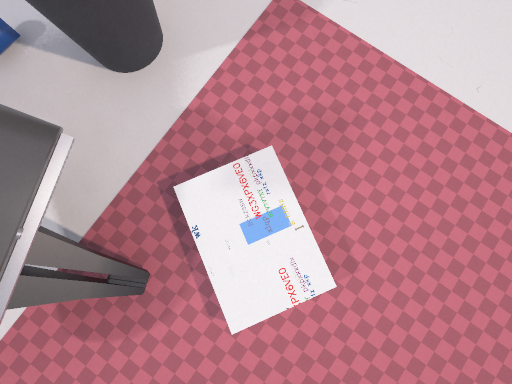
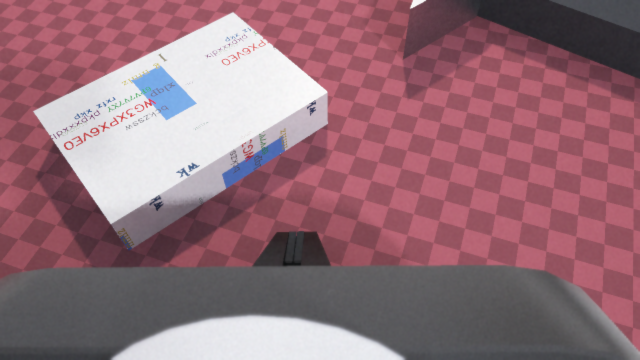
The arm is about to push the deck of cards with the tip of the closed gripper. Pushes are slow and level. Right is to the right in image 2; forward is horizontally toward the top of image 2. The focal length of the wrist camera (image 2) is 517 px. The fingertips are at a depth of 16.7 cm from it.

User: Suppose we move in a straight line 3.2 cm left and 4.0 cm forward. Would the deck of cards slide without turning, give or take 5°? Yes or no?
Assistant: Yes
